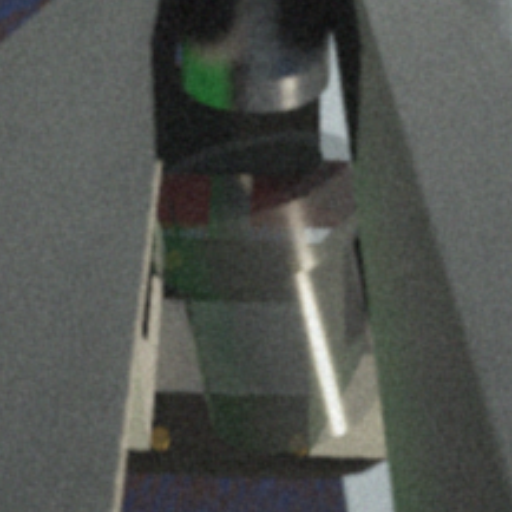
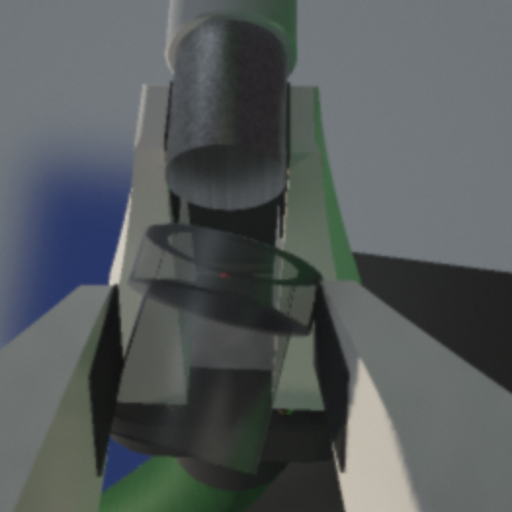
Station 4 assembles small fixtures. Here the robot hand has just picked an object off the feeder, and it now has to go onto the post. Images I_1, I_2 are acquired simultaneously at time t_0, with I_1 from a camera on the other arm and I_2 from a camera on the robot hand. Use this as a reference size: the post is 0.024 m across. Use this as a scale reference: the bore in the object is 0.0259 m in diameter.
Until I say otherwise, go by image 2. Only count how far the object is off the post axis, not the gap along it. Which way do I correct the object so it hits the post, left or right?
left
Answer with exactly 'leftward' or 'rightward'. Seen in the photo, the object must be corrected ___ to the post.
leftward
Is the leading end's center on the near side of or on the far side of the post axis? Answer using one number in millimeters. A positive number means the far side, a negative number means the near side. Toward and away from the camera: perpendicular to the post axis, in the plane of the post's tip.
3.4
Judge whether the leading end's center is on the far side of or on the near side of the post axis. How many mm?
Far side, 3.4 mm
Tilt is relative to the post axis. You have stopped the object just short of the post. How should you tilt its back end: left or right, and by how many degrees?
Right, 13°
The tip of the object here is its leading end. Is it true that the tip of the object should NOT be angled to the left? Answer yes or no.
no
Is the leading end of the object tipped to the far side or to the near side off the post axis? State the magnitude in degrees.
Near side, 13 degrees
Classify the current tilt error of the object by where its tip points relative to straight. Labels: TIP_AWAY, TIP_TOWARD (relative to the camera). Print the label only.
TIP_TOWARD
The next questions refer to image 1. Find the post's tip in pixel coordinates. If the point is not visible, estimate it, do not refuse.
(256, 75)
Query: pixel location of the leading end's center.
(244, 171)
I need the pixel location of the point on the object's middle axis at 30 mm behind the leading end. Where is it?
(286, 350)
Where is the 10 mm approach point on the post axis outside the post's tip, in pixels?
(256, 131)
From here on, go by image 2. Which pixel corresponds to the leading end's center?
(232, 257)
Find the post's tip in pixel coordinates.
(225, 179)
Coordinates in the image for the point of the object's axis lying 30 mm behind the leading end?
(189, 412)
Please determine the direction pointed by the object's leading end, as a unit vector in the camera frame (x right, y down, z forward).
[0.27, -0.93, 0.24]
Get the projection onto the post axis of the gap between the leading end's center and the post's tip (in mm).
15.3 mm
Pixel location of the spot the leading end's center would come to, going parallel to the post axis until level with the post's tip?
(235, 188)
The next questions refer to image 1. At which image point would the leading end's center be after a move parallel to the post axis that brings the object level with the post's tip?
(244, 85)
